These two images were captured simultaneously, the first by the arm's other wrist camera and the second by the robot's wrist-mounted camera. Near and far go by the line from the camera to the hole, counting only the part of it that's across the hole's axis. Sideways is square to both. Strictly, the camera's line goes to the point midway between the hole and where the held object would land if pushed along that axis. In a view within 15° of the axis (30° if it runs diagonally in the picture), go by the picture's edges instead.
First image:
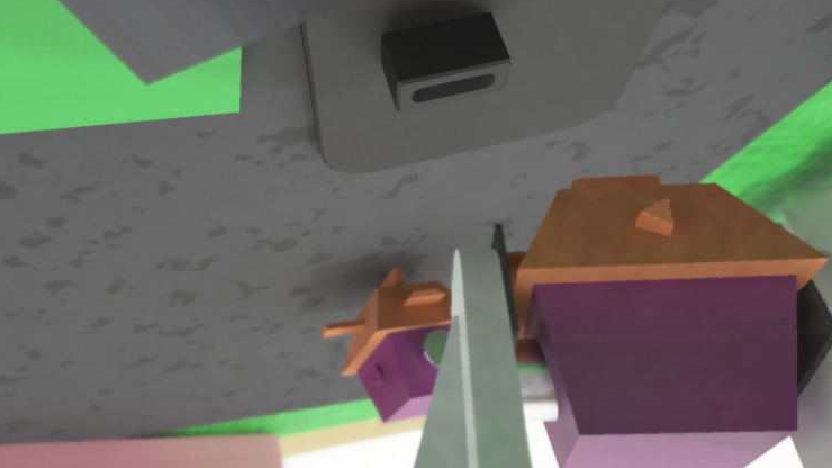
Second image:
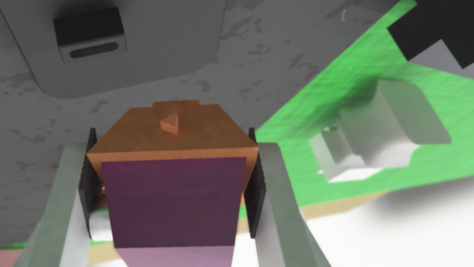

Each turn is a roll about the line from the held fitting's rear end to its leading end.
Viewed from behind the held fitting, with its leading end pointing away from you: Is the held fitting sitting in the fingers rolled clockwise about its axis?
No
